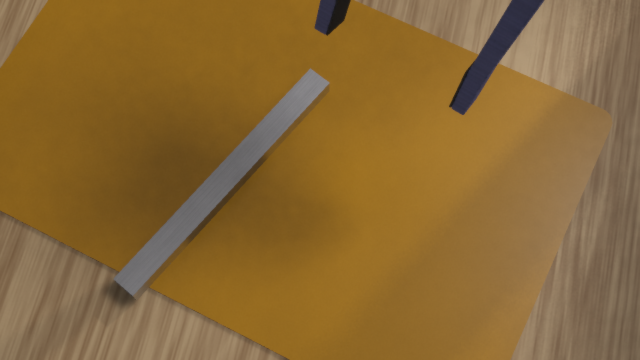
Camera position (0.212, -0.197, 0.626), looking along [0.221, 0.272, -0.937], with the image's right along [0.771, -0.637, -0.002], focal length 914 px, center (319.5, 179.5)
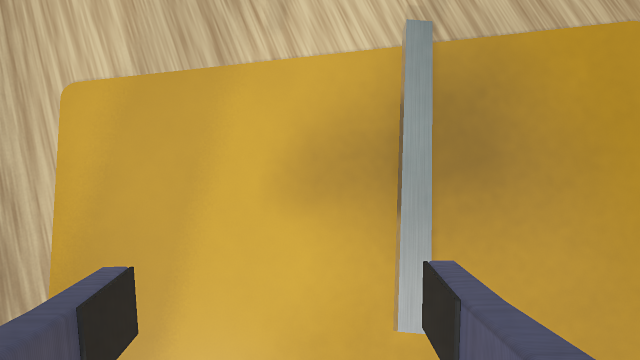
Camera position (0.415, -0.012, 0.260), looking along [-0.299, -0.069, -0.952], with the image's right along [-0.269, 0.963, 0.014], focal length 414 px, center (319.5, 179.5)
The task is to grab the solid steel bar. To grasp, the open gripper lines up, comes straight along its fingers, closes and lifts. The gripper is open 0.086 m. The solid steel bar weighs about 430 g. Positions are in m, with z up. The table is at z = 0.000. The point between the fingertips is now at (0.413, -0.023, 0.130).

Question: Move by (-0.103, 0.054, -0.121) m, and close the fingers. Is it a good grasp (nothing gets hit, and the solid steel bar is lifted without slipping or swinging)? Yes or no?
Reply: Yes

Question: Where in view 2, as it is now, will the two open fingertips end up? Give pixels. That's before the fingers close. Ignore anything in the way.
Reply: (355, 169) and (488, 167)

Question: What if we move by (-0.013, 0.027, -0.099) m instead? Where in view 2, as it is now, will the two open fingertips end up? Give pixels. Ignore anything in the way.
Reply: (270, 295) and (430, 292)

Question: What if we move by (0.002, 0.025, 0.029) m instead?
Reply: (182, 334) and (556, 326)

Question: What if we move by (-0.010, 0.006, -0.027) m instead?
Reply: (193, 279) and (425, 275)

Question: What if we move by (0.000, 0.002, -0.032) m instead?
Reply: (176, 304) and (406, 299)

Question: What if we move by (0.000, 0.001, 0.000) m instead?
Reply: (140, 301) and (425, 295)

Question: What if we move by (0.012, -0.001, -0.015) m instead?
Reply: (139, 337) and (401, 332)

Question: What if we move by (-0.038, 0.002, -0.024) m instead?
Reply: (206, 204) and (430, 200)
